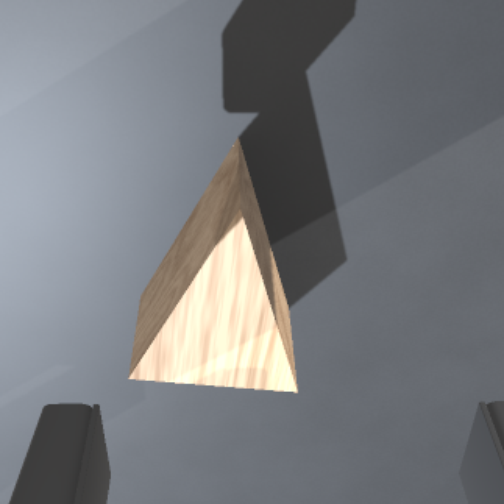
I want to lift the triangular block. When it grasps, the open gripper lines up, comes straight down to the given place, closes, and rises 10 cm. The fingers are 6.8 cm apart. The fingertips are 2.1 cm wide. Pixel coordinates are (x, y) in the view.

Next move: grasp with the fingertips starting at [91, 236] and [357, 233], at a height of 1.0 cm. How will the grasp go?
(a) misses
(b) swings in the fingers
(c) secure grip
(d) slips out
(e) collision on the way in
c
